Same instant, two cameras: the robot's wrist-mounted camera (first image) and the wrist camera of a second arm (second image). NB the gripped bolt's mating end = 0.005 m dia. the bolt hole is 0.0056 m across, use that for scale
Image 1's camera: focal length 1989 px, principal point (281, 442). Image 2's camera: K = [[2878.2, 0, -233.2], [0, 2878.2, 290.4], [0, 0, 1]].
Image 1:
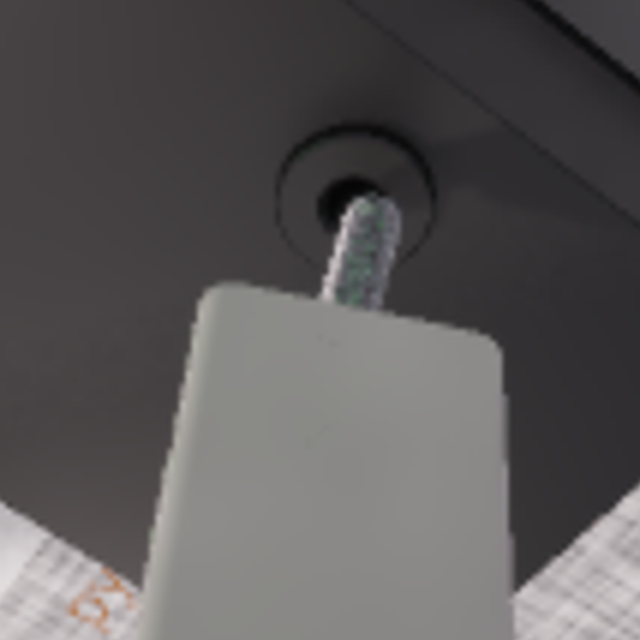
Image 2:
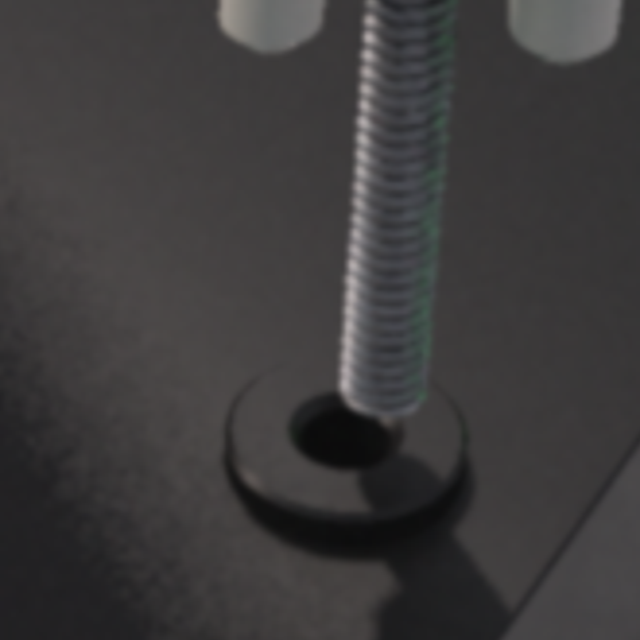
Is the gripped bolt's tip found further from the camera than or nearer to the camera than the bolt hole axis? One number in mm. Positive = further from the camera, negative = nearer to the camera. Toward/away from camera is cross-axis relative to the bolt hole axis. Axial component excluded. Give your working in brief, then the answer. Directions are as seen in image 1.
Image 1: tip at (374, 218), bolt hole at (354, 208)
Image 2: tip at (382, 394), bolt hole at (346, 430)
Let g be the gap along the axis, d the offset away from image 1's camera, and s the offset to the right in image 1
s ≈ 1.8 mm
In image 1 it looks 0.7 mm out along the axis: 0.48 g + 0.88 d - 0.01 s = 0.7
In image 2 it looks 2.3 mm out along the axis: 0.72 g - 0.12 d - 0.69 s = 2.3
Solving: g = 4.6 mm, d = -1.7 mm
=> -1.7

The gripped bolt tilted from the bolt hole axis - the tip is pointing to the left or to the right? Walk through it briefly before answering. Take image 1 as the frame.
Tip at (374, 218)
10 mm back along its center line: (358, 272)
If it were straight, that would be at (370, 275)
The difference has a component of 12.1 px to the left
At about 11.85 px/mm, that's 12.1 / 11.85 = 1.0 mm
Its back end leans asin(1.0 / 10) = 6° that way, so its tip points to the right
=> right
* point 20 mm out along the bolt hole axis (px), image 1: (346, 325)
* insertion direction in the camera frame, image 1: [0.06, -0.58, 0.81]
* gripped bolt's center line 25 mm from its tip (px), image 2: (409, 30)
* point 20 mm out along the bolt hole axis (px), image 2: (362, 176)
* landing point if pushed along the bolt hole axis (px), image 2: (378, 450)
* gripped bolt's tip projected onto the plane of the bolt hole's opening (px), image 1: (375, 193)

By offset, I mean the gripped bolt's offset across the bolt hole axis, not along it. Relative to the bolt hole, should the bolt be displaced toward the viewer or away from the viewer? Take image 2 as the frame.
Away from the viewer

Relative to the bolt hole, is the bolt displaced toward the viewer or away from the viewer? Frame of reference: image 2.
Toward the viewer
